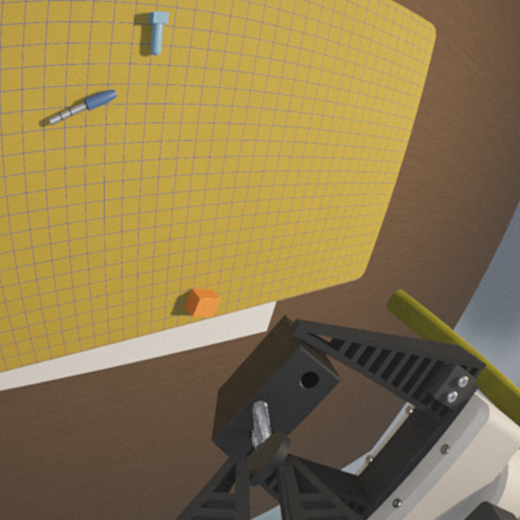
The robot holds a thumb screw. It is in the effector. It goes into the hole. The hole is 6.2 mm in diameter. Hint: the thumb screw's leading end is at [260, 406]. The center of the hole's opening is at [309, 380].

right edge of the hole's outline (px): [318, 378]
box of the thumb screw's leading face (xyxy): [253, 400, 267, 413]
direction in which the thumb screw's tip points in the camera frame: [0.02, -0.18, 0.98]
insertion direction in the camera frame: [0.02, -0.18, 0.98]
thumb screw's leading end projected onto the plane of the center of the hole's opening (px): [259, 405]
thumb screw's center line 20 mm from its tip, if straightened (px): [262, 436]
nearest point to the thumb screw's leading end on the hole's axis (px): [310, 381]
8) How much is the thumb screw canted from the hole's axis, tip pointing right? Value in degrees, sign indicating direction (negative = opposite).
0
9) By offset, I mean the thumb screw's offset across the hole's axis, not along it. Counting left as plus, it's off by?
18.7 mm
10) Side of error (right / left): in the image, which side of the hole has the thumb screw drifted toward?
Left
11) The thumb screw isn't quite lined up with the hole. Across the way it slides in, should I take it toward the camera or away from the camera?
toward
